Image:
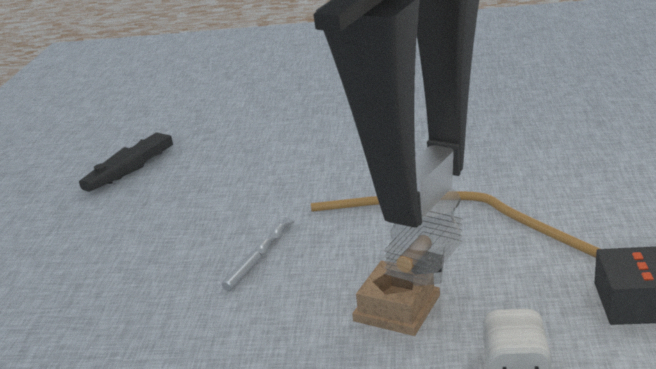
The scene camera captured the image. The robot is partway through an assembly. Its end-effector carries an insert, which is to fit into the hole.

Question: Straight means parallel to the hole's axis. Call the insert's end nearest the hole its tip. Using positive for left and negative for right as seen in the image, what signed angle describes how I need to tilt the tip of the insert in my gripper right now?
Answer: -3.4°
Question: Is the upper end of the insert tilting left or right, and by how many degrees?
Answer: Right, 3.4 degrees
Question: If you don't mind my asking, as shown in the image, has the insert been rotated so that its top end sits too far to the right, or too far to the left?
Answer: Its top end sits 3.4° too far to the right.
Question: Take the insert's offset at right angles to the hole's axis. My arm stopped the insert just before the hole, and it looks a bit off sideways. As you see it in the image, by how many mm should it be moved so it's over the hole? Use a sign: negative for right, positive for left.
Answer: +14 mm
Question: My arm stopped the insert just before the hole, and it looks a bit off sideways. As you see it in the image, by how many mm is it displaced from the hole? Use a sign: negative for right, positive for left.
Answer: -14 mm
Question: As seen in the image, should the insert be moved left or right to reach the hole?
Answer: Left
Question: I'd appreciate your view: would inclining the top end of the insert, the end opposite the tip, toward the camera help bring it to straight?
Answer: Yes
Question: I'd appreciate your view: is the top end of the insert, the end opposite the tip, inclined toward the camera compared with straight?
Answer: No
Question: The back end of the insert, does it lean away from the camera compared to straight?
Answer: Yes
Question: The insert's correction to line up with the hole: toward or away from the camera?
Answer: Away
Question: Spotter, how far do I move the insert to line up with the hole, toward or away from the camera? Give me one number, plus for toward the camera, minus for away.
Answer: -1 mm
